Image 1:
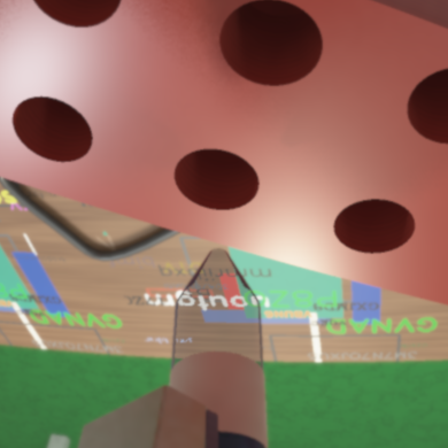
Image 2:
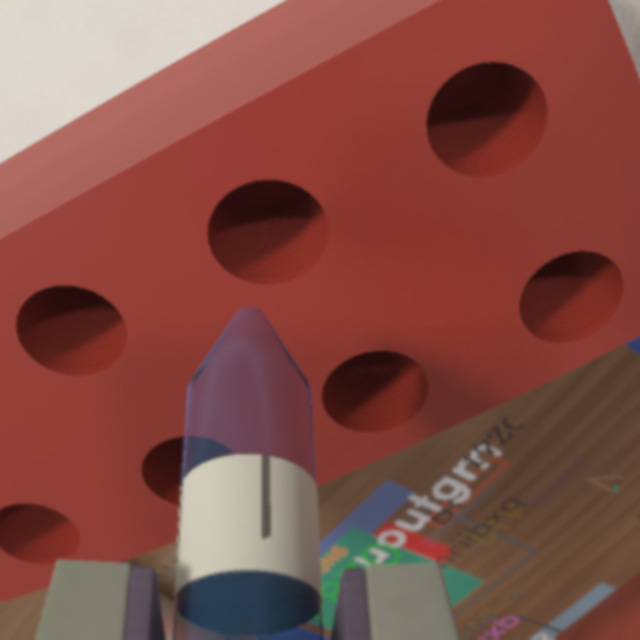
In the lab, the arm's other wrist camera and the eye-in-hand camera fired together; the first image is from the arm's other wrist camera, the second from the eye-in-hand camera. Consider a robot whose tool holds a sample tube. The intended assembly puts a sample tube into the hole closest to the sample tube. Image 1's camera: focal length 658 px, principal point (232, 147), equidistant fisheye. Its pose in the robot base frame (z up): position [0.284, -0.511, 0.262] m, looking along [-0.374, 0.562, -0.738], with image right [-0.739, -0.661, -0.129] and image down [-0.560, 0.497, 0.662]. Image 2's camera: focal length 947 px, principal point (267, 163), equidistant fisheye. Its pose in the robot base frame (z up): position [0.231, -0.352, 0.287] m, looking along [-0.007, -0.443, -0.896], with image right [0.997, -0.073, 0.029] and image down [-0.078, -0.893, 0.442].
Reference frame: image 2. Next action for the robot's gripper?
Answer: Tilt the sample tube's tail end 9.7 deg closer to the camera, pivoting on its tip. Move the sample tube 3.1 mm right and 1.5 mm closer to the camera. Then push it straight in.
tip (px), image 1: (218, 255)
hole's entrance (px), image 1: (216, 180)
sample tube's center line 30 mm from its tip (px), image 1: (217, 382)
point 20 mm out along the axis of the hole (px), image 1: (201, 252)
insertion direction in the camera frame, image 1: [0.13, -0.66, 0.74]
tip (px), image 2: (250, 316)
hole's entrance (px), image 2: (268, 233)
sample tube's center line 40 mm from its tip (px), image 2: (248, 575)
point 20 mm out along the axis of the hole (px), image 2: (272, 308)
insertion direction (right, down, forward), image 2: [-0.03, -0.44, 0.90]
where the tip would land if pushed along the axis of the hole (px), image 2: (248, 242)
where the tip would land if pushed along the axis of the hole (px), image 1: (231, 185)
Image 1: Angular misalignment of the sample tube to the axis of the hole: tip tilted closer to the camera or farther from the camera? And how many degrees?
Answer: farther, 7.0 deg
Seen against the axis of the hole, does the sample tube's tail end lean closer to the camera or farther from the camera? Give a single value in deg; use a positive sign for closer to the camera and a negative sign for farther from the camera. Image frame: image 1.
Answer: 7.0
